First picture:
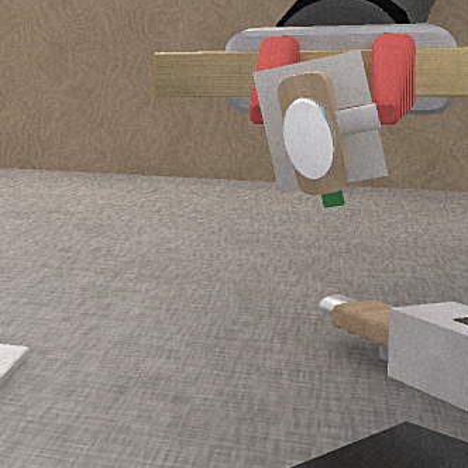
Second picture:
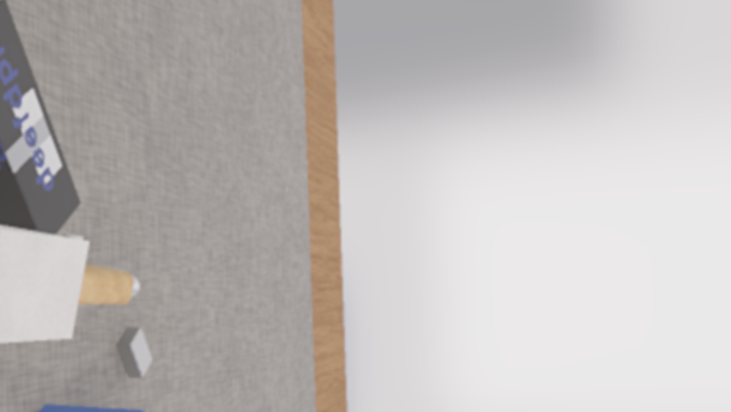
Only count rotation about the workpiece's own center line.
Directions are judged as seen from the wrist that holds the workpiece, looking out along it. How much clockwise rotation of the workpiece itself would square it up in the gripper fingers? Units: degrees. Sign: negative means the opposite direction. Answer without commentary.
-12
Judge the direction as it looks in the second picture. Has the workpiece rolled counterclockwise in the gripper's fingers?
No
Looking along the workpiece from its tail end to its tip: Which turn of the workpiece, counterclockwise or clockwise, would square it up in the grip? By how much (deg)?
12 degrees counterclockwise
